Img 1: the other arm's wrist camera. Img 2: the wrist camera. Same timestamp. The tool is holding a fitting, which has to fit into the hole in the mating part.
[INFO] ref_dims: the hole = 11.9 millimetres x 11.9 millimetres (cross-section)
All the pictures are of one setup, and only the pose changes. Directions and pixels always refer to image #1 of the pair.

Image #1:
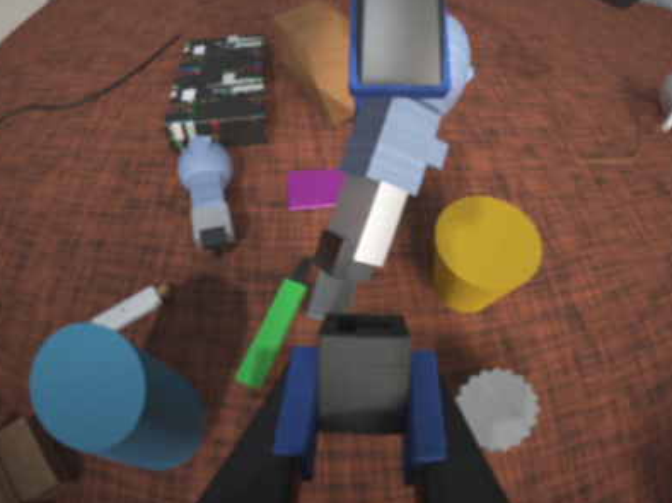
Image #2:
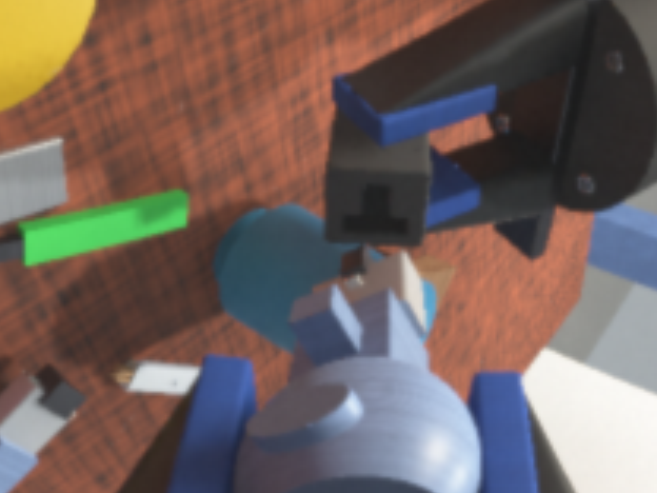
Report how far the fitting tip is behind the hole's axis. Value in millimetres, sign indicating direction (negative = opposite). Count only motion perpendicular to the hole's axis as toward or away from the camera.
1
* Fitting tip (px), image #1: [342, 275]
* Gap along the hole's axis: 11 mm

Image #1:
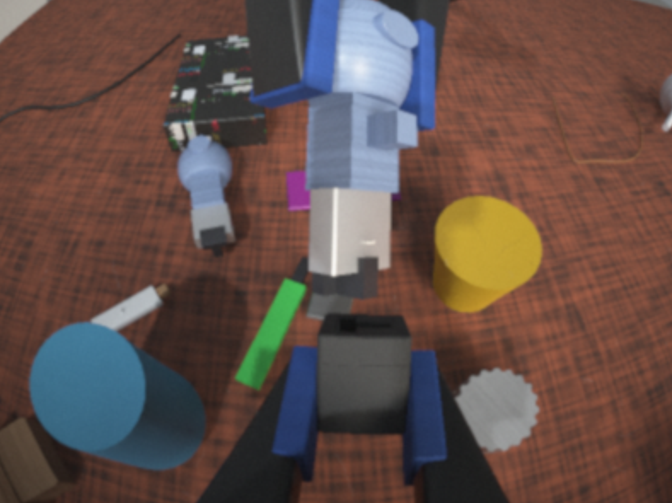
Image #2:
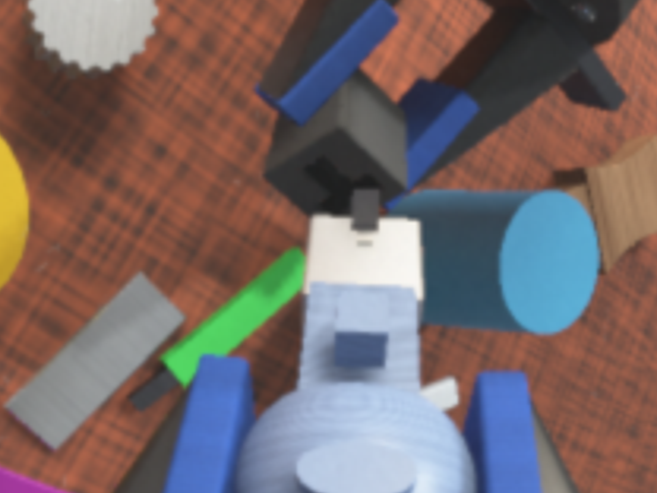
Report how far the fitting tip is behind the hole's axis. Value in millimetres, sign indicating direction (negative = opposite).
-5
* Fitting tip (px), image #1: [350, 294]
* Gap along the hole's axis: 8 mm

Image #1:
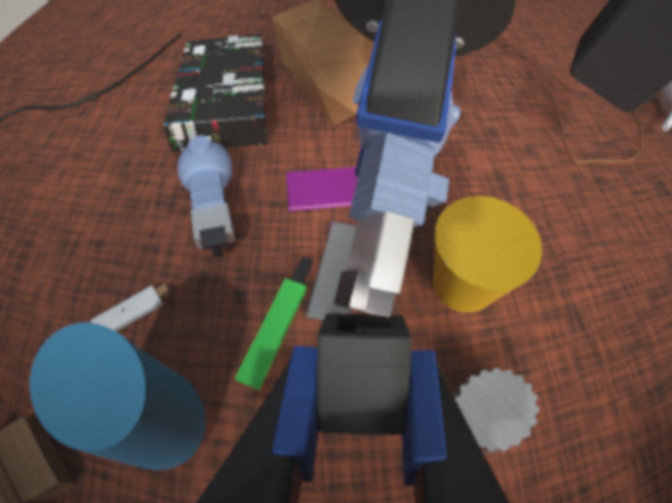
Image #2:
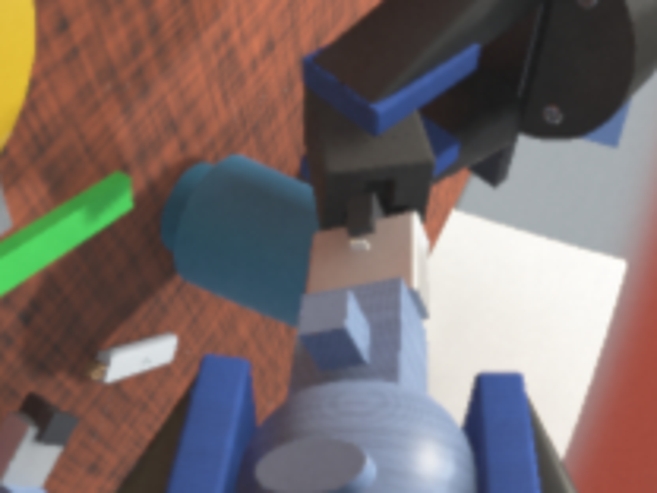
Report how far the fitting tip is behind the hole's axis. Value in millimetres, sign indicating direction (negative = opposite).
1
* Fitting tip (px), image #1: [363, 311]
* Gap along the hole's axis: 3 mm

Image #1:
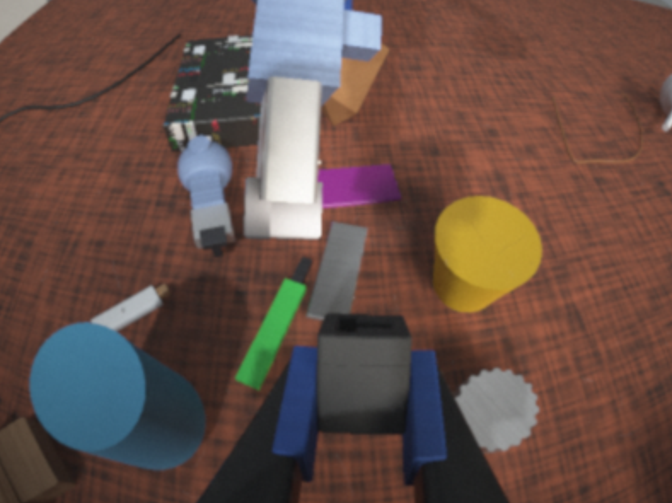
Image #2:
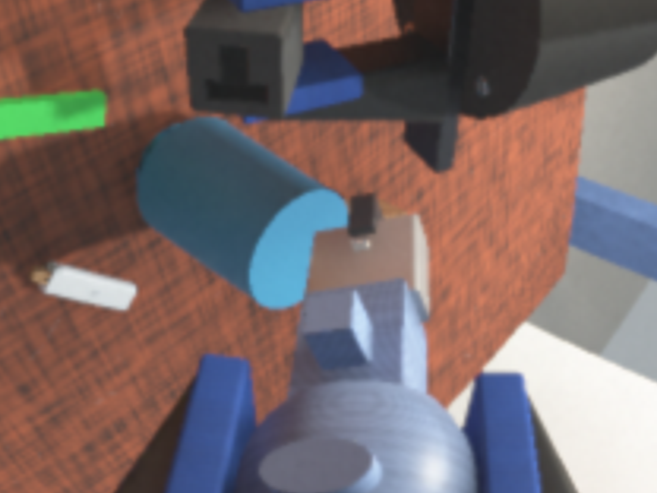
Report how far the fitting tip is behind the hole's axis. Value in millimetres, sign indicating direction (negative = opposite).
-27
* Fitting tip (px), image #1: [281, 236]
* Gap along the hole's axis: 21 mm

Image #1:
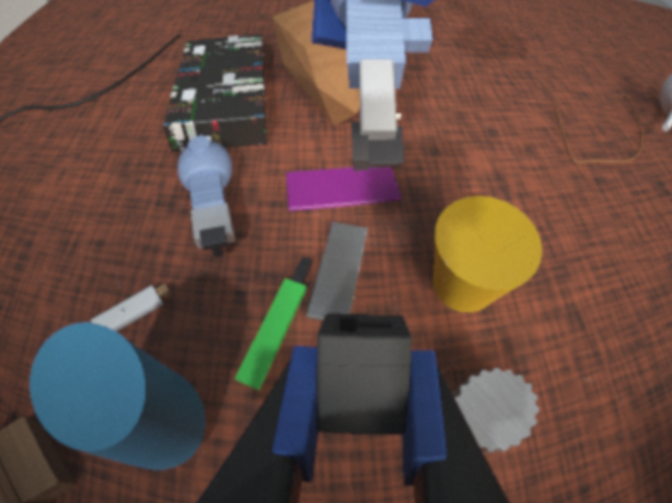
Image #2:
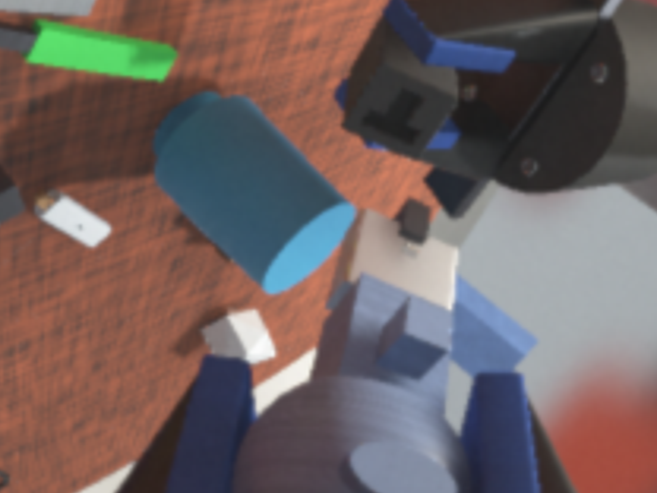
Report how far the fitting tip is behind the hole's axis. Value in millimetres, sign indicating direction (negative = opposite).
0
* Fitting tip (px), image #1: [377, 165]
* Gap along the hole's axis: 36 mm

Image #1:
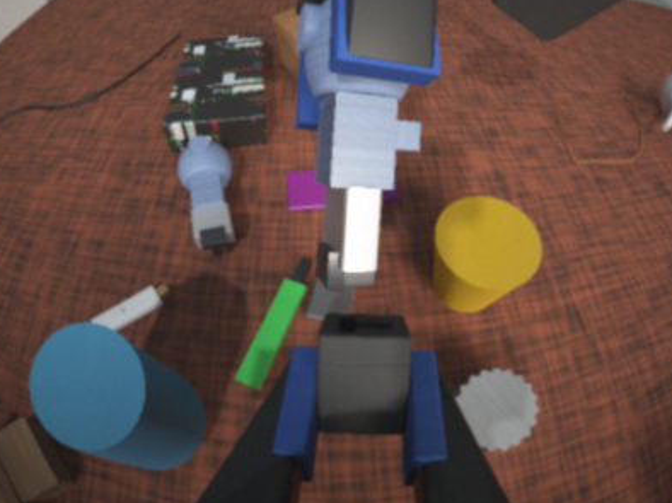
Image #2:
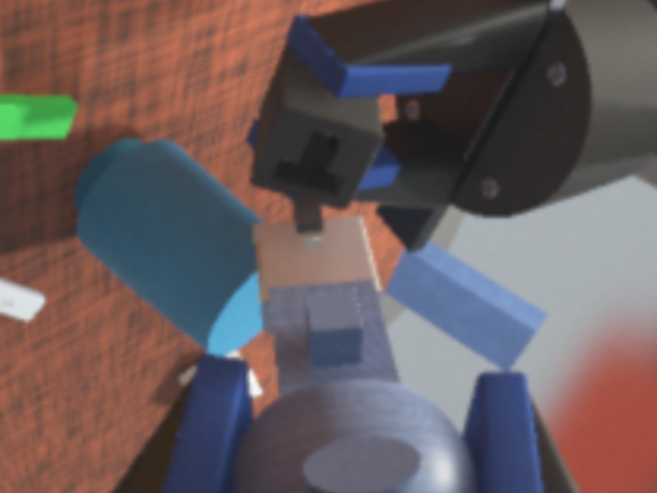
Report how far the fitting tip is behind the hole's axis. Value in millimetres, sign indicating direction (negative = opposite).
0
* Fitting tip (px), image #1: [346, 283]
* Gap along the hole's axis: 9 mm
